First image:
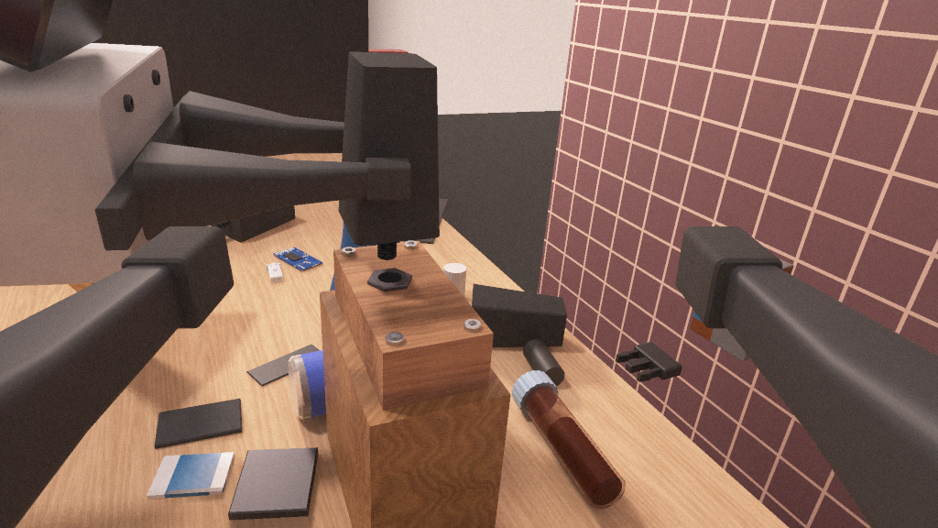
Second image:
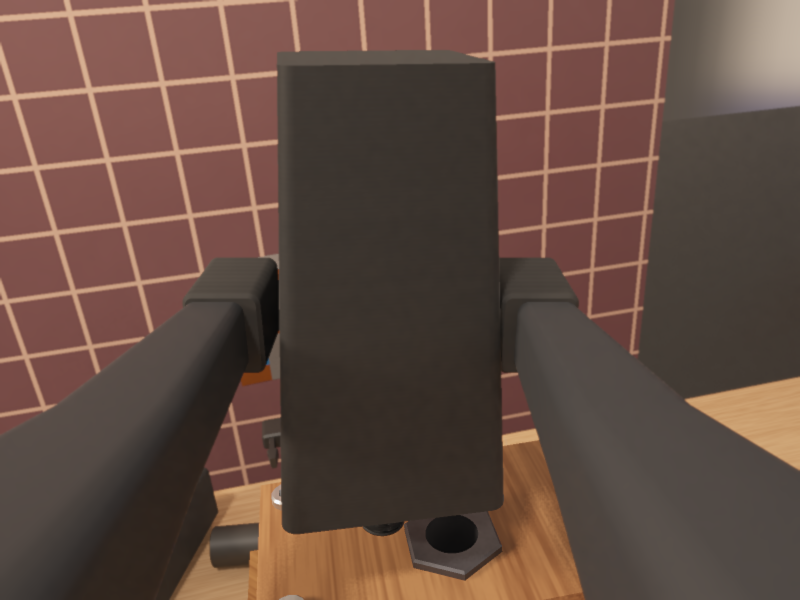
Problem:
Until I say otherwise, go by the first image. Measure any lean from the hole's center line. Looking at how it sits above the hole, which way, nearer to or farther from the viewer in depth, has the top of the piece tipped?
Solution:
Toward the viewer

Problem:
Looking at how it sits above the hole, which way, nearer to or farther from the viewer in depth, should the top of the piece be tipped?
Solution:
Away from the viewer

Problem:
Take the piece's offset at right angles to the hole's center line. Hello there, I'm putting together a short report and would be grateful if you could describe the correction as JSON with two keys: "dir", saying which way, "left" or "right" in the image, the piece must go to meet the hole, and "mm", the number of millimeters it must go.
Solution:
{"dir": "right", "mm": 1}

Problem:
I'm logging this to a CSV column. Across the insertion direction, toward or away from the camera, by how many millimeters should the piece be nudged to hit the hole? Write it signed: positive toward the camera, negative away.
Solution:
12

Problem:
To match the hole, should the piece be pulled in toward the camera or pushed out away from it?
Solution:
Pulled in
